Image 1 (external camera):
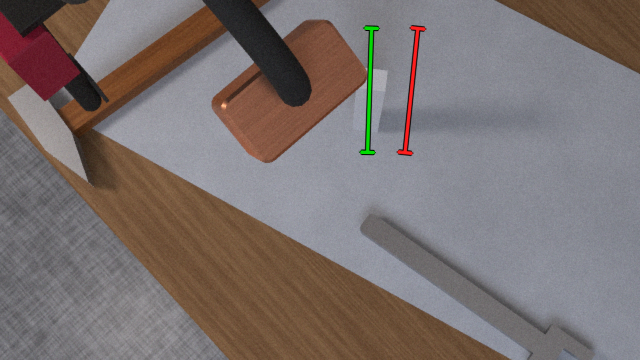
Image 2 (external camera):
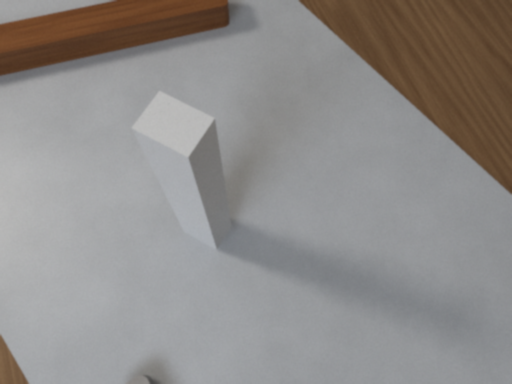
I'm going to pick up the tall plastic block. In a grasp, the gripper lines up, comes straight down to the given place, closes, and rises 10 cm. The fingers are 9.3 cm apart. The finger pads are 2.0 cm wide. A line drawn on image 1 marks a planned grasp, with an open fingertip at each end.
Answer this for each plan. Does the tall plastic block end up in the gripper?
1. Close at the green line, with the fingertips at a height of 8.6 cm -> Yes
